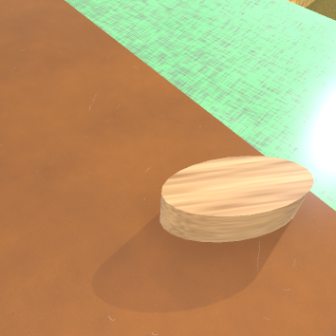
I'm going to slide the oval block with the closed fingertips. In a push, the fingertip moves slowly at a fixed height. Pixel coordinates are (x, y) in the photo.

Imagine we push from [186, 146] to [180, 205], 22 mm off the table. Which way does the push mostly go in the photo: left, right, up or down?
down

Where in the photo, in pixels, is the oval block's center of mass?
[233, 199]

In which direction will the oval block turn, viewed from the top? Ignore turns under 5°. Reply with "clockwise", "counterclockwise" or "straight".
counterclockwise
